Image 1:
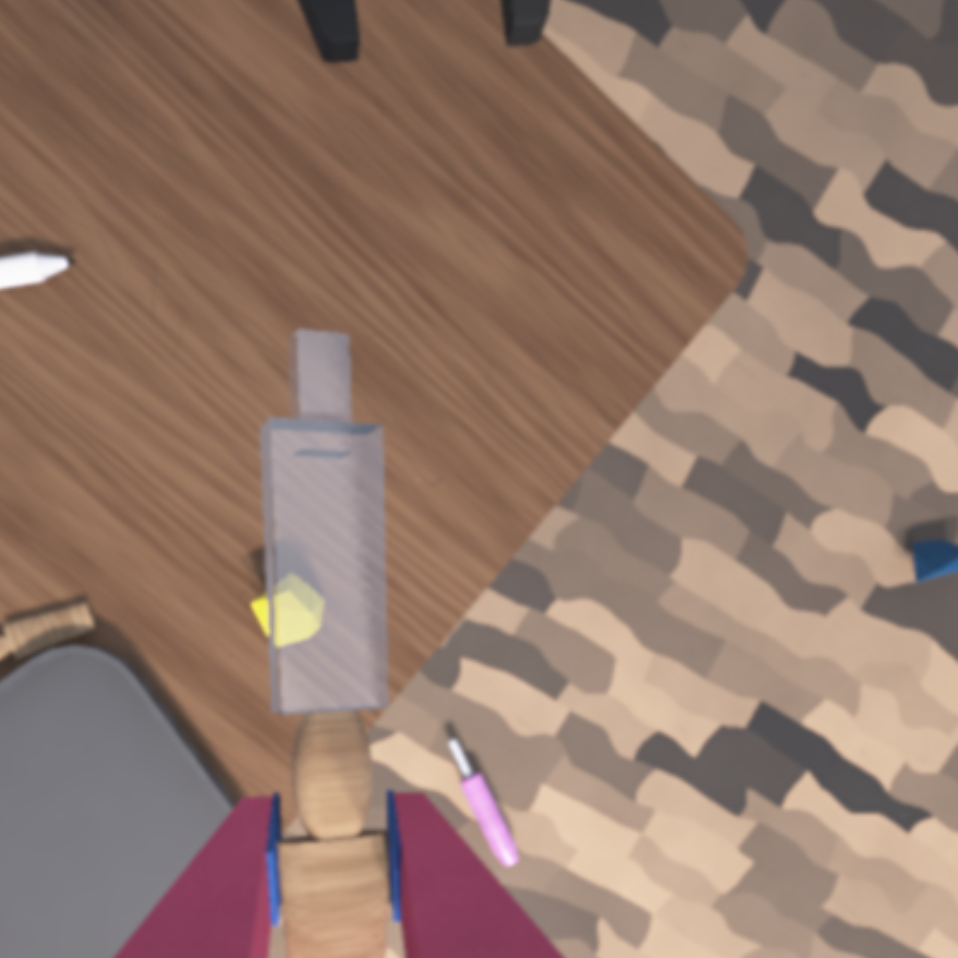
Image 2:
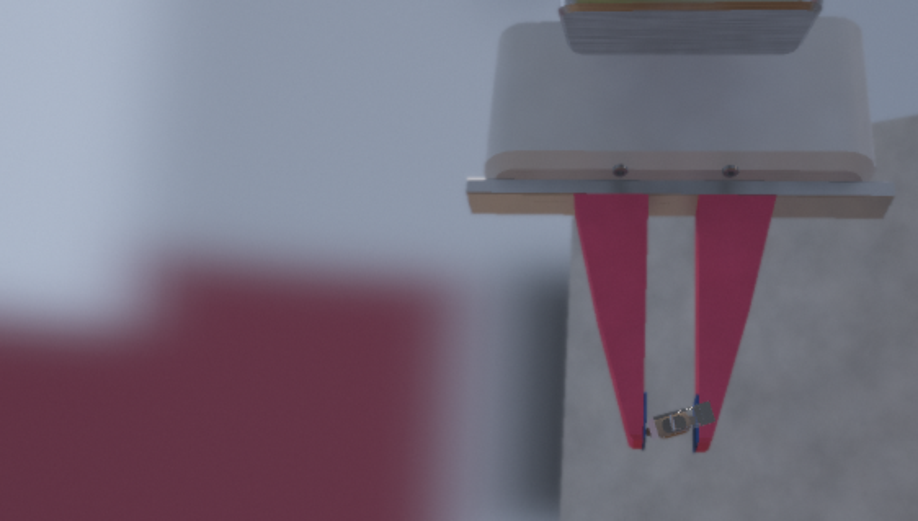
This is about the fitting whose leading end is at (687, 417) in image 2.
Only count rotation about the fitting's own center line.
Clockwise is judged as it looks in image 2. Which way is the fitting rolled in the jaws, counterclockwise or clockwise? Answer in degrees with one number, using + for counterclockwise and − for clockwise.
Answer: 19

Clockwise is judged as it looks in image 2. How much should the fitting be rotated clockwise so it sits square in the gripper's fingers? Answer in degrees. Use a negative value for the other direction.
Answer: 19

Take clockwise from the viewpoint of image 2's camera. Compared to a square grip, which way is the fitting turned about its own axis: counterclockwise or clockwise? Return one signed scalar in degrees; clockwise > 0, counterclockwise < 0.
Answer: -19

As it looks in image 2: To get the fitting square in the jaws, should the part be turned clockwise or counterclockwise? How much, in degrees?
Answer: clockwise, 19°
